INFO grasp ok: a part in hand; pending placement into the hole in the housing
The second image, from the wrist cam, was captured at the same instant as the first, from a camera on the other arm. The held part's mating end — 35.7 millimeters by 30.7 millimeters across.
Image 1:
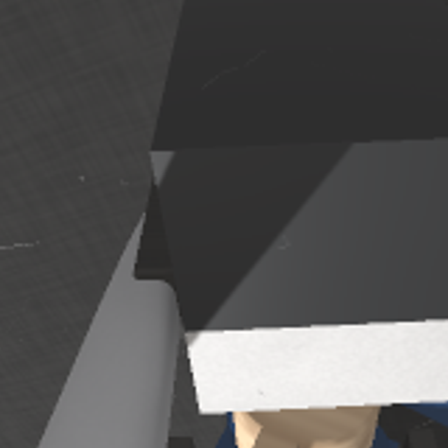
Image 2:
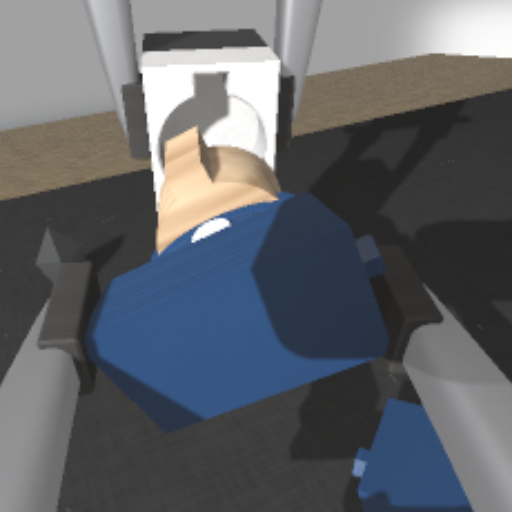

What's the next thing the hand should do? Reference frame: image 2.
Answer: Swing the part's back end 2° to the right, pivoting on its leading end. Roll it 25° clockwise, as seen from its back end. Move the part 1.7 mm to the right and 2.0 mm nearer to the camera. Then slide it straight in.
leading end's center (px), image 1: x=307, y=374
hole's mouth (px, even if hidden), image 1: x=316, y=289
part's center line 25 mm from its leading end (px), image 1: x=303, y=438
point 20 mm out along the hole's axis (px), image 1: x=315, y=362
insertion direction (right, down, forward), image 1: [-0.03, -0.77, -0.64]
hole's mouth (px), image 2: x=214, y=151
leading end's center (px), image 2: x=219, y=202
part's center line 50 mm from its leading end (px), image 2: x=240, y=342
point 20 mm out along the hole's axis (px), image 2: x=221, y=181
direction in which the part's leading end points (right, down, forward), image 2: [-0.08, -0.66, 0.75]
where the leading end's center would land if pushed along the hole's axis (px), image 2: x=210, y=159
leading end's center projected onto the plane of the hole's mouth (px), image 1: x=307, y=280
